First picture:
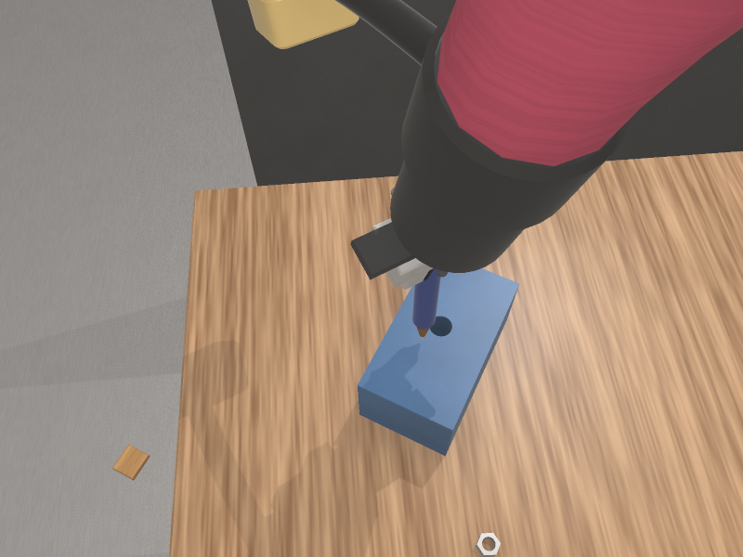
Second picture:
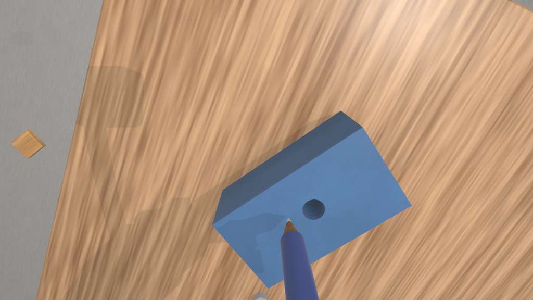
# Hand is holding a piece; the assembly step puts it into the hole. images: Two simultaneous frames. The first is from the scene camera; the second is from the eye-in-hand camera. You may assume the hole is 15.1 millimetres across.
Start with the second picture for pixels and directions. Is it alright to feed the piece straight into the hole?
Not yet. Shift the piece 17.4 mm right. Then push it straight in.
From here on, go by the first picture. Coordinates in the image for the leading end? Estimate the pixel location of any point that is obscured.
(422, 338)
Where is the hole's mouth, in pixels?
(440, 326)
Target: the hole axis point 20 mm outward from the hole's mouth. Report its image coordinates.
(443, 311)
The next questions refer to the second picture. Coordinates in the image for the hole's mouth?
(313, 209)
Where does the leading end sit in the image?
(288, 219)
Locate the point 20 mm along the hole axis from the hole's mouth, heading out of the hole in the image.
(319, 226)
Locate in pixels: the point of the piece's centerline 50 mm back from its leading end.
(297, 271)
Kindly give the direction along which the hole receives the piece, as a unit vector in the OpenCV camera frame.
[-0.01, -0.31, 0.95]
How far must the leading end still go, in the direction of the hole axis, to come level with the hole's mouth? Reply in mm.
4.6 mm
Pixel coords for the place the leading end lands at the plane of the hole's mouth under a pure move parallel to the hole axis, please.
(287, 215)
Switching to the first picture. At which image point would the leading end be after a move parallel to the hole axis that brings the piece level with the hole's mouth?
(421, 342)
